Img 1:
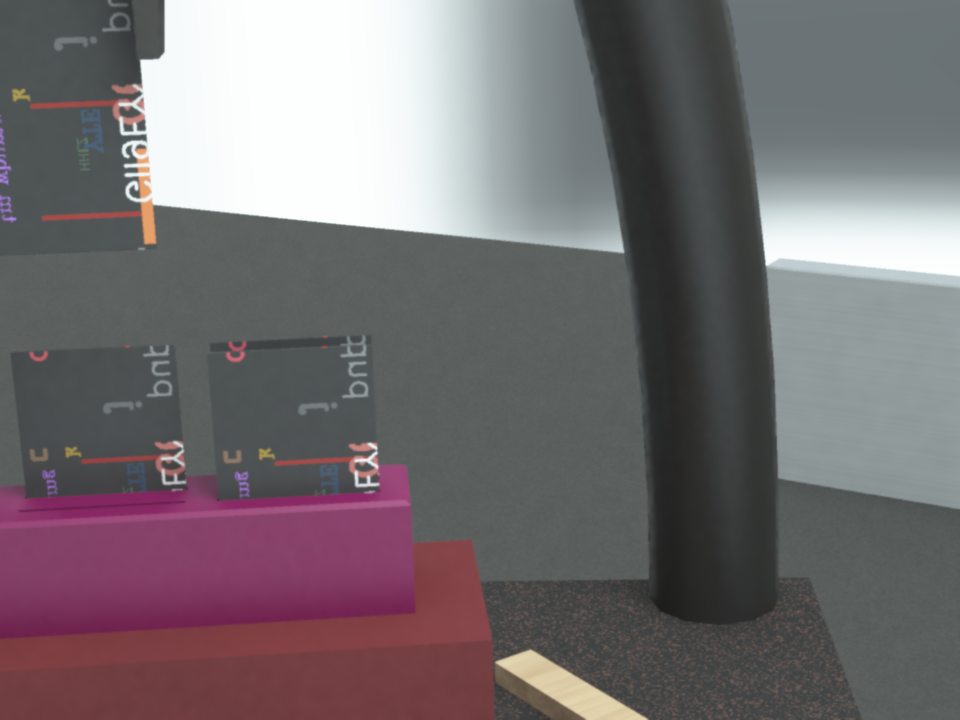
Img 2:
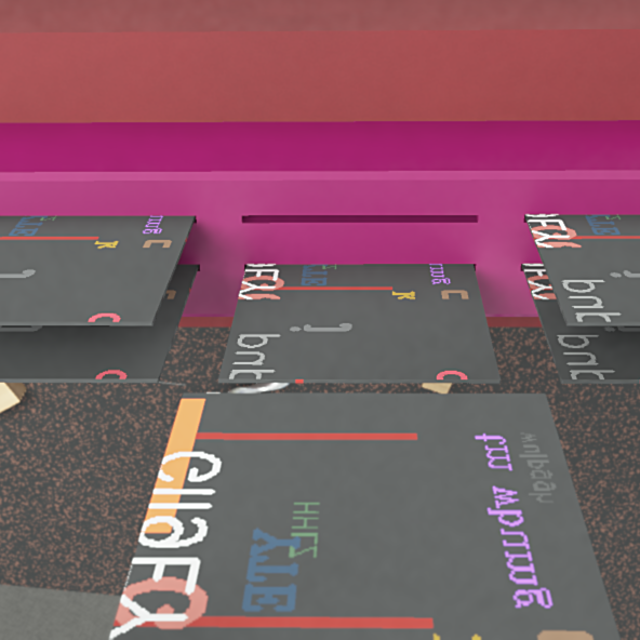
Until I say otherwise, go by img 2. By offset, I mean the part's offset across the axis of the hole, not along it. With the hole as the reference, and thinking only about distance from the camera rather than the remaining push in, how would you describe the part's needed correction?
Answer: Further from the camera
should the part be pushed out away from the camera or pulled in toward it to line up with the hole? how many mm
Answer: pushed out away from the camera, 8.0 mm
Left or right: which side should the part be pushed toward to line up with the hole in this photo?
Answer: left
